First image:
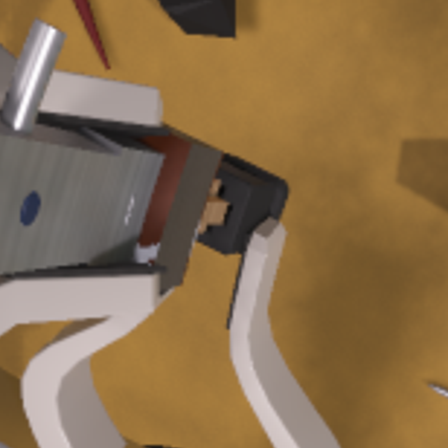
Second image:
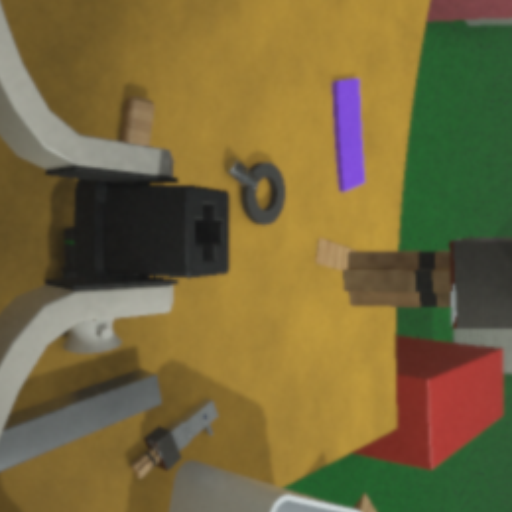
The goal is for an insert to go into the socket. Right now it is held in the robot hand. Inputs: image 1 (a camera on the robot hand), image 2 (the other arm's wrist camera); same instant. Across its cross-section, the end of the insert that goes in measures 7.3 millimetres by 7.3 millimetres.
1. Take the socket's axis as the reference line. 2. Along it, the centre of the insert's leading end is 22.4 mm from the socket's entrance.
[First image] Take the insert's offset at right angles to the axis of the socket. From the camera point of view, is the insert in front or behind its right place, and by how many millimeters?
In front, 6.6 mm
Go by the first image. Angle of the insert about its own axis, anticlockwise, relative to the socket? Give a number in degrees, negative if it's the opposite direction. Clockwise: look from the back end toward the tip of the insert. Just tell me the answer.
1
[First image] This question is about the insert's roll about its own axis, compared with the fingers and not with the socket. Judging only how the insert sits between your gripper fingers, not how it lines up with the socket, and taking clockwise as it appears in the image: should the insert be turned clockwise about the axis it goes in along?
No
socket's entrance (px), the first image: (208, 205)
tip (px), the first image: (203, 202)
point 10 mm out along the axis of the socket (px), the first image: (190, 204)
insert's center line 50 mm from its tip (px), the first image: (37, 195)
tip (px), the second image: (351, 277)
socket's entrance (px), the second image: (210, 231)
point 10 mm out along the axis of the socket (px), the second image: (265, 233)
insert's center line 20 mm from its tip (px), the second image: (489, 278)
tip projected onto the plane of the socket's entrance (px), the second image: (219, 273)
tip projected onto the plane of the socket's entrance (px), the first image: (244, 204)
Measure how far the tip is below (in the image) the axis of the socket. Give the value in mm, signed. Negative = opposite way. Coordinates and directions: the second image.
5.9
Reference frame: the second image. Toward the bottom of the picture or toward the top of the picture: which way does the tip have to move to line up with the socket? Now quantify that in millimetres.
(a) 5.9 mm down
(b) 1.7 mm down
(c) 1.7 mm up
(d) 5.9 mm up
d
